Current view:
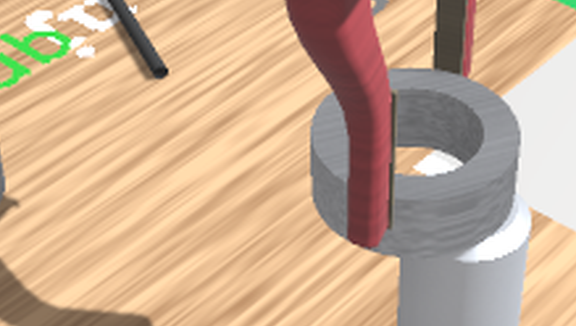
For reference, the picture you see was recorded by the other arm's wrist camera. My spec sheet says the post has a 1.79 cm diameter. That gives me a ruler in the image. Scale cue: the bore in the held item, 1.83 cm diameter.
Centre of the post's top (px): [467, 205]
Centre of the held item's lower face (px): [413, 189]
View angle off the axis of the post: 48 degrees
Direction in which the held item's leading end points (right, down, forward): [-0.04, 0.77, 0.64]
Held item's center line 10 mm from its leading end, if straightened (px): [415, 132]
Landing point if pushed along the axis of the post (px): [413, 190]

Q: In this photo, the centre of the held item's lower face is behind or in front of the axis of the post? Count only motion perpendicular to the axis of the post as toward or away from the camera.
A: Behind

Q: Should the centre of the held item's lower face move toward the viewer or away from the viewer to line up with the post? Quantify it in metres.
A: Toward, 0.0024 m
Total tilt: 0 degrees
